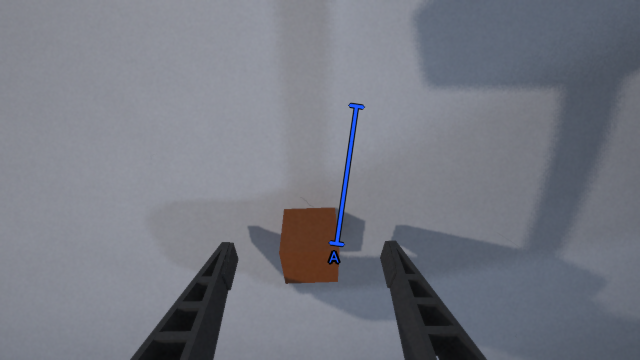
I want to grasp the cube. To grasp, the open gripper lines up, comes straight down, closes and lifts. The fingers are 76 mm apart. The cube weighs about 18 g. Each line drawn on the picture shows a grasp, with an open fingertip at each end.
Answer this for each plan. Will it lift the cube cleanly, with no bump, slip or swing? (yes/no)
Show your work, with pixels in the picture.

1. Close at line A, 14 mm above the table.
Open fingertips: (336, 243) and (356, 106)
Way in: a finger hits the cube at (324, 267).
Answer: no
